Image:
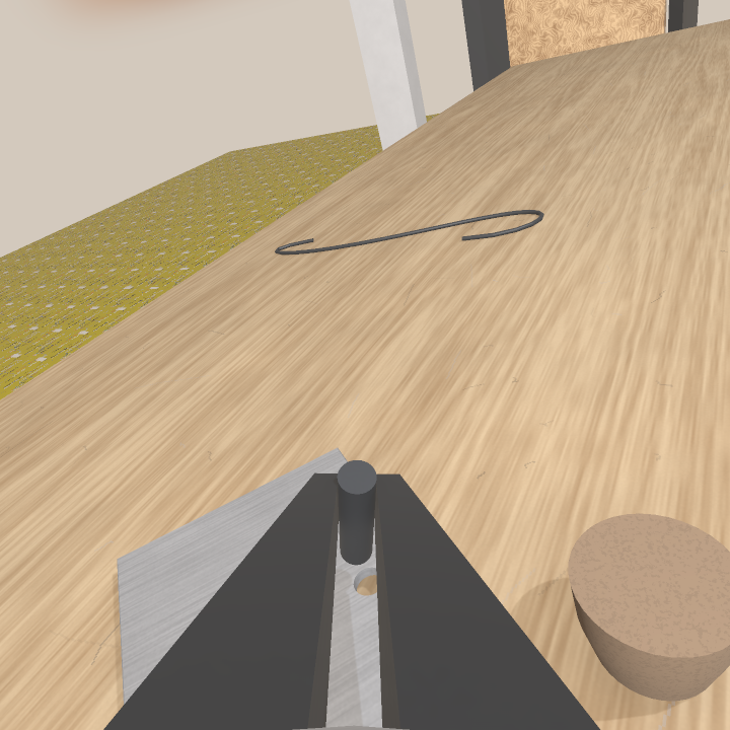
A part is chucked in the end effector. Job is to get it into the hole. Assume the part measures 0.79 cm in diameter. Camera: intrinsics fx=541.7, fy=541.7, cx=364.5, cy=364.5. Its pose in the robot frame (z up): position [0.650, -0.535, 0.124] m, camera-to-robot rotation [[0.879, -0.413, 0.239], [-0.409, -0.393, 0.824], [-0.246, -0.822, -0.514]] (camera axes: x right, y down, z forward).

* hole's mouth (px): [368, 581]
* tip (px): [356, 549]
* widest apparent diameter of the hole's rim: 32 px
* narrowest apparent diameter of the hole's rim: 26 px
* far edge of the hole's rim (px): [364, 569]
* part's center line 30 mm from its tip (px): [357, 482]
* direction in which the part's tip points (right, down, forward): [-0.02, 0.69, 0.72]
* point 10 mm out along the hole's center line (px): [359, 556]
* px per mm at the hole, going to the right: 4.0
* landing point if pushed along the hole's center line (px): [368, 581]

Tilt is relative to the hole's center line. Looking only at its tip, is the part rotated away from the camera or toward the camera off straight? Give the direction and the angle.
Away from the camera, 18°

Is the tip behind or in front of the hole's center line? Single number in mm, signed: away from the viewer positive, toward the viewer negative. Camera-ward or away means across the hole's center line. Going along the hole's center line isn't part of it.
-0.1

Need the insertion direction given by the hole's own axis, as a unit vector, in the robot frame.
[0.00, 0.00, -1.00]

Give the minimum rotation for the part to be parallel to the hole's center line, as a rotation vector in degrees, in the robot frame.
[-19, -7, 0]

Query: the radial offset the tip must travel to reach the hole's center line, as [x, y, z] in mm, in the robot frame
[0.1, 0.1, 0.0]

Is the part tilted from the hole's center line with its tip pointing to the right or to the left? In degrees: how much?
left, 10°

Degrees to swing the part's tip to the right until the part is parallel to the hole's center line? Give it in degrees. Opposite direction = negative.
10
